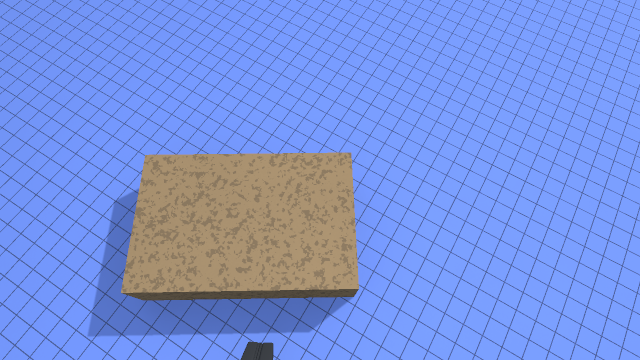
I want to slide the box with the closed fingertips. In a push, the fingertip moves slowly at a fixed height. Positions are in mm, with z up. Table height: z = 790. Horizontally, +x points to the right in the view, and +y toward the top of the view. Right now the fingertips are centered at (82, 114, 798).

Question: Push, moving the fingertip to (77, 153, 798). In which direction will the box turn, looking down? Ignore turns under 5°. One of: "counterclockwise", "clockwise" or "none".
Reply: none
